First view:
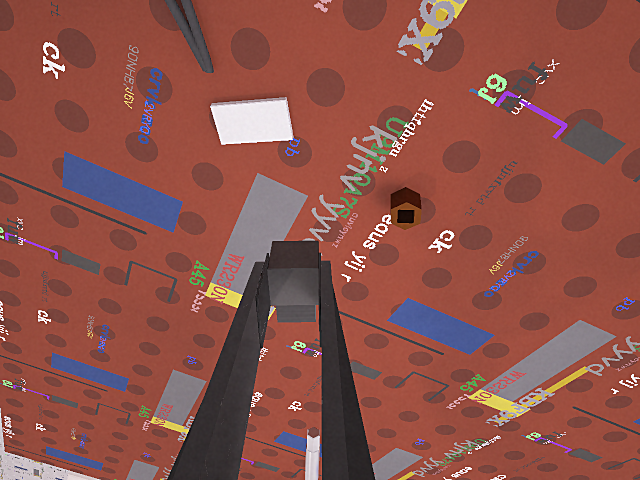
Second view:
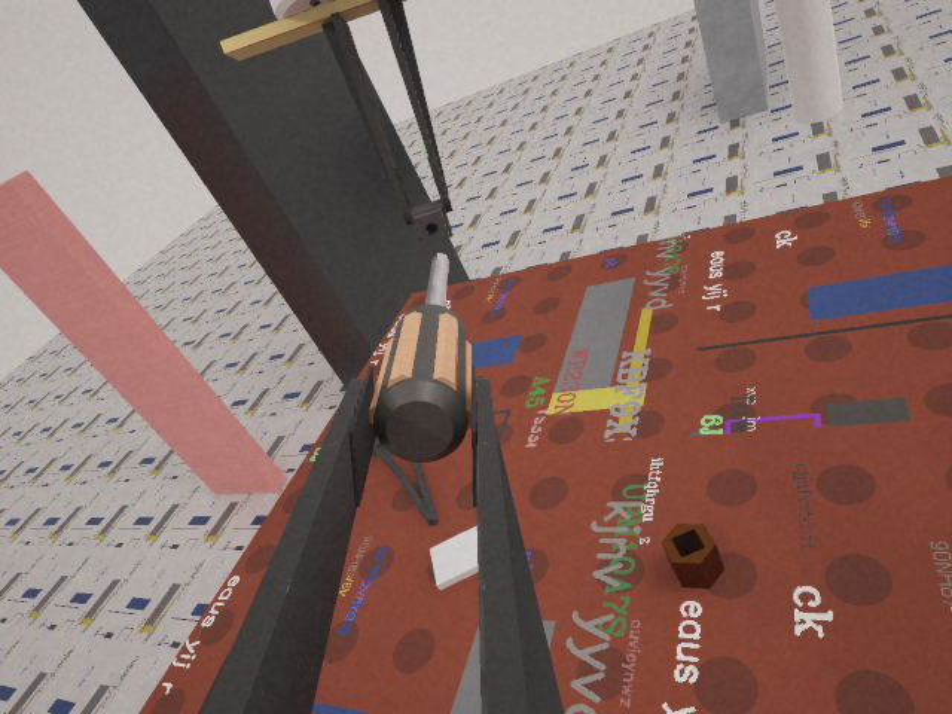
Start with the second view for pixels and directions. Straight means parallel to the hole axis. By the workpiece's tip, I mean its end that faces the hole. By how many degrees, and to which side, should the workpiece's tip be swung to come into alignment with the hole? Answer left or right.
3 degrees, left
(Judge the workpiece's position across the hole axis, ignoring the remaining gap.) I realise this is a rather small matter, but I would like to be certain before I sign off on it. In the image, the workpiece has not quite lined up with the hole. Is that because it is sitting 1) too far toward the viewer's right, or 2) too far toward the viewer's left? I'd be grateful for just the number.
1
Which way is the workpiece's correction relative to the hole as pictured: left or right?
Left
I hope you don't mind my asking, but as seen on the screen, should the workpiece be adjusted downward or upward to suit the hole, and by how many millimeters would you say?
Downward, 3 mm
